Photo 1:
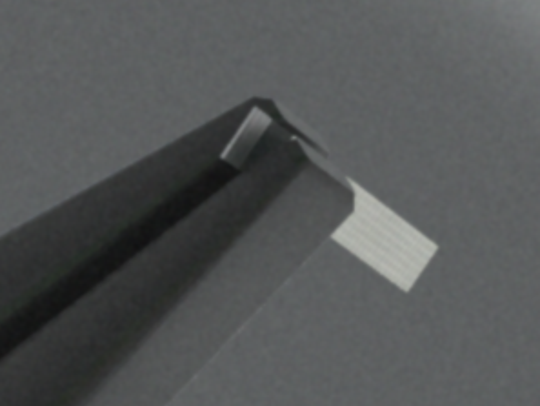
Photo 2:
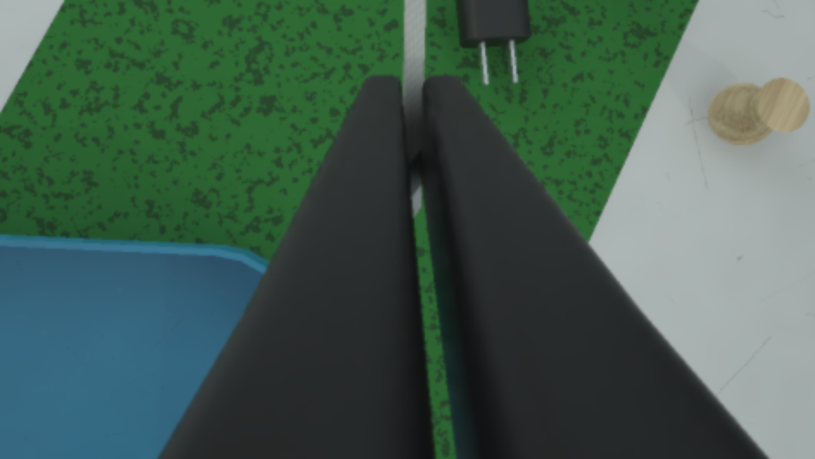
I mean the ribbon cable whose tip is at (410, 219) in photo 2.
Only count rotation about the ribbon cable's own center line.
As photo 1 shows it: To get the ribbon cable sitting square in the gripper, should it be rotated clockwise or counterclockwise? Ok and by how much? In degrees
clockwise, 22°
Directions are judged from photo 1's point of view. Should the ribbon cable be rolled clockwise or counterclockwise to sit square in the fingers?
clockwise
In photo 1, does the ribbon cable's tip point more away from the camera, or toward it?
toward
